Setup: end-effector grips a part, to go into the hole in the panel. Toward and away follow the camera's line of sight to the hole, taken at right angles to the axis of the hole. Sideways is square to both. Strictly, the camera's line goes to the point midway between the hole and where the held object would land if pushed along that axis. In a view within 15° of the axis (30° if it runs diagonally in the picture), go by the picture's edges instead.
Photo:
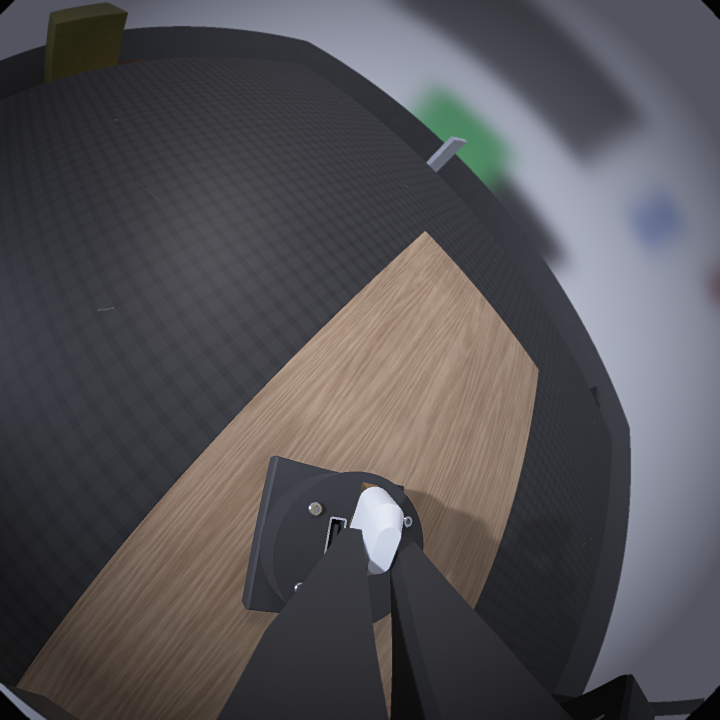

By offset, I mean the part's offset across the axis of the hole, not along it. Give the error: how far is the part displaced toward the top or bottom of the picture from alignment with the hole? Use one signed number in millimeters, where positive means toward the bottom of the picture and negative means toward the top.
-15 mm
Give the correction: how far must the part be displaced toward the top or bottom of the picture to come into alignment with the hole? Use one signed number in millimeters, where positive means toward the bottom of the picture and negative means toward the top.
+15 mm
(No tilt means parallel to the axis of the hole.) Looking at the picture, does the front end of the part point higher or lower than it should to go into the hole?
higher
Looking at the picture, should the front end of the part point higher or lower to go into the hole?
lower
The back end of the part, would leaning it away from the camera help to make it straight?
Yes
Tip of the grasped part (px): [361, 509]
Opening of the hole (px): [334, 544]
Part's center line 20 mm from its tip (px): [374, 533]
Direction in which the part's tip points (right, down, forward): [-0.17, 0.12, 0.98]
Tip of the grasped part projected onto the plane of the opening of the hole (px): [340, 507]
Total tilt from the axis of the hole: 28 degrees
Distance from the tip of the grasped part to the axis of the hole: 16 mm
